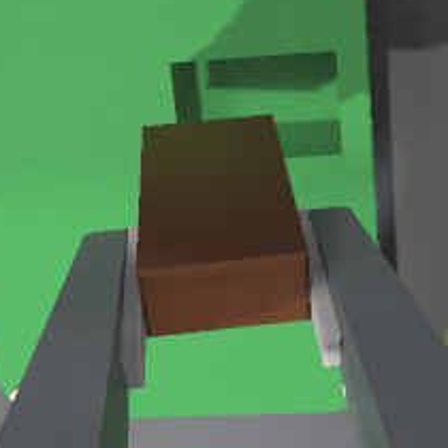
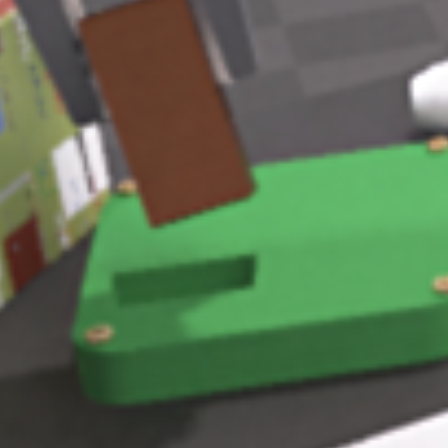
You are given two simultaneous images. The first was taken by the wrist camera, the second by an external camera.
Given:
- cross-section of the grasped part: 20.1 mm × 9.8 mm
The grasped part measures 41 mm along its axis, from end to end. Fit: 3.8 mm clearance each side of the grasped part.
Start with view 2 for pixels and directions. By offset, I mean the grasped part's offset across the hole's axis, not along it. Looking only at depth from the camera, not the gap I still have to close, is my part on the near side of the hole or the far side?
It's on the far side.
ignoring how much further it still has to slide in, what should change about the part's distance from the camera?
make it closer
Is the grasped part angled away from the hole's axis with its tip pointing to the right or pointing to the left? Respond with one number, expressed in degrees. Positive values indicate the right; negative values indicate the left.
+8
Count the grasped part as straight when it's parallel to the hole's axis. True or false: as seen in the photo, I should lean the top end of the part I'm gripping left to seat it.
False
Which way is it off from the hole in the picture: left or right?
Right
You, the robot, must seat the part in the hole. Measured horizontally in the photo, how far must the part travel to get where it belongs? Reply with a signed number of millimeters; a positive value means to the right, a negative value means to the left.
-6.6 mm
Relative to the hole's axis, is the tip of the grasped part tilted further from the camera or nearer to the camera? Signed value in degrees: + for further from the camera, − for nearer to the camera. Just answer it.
-15
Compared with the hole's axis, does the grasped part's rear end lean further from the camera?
Yes
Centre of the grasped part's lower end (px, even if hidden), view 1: [210, 146]
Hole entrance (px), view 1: [256, 109]
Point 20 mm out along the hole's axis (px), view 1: [241, 133]
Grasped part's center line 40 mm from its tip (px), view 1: [225, 291]
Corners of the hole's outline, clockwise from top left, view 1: [169, 62], [335, 50], [342, 154], [181, 164]
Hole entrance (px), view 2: [182, 280]
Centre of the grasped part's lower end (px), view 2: [205, 210]
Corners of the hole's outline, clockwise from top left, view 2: [112, 273], [257, 252], [254, 287], [104, 309]
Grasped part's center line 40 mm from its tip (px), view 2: [134, 8]
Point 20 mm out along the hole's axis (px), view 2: [163, 182]
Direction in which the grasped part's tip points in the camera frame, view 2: [0.30, 0.94, 0.15]
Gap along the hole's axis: 0.0119 m
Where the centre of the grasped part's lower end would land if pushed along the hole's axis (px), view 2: [216, 268]
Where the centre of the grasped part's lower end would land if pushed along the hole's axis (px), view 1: [222, 131]
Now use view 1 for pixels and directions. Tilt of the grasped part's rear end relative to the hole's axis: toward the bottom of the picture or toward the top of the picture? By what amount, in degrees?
Down, 13°
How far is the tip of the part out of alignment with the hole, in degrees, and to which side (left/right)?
11 degrees, left
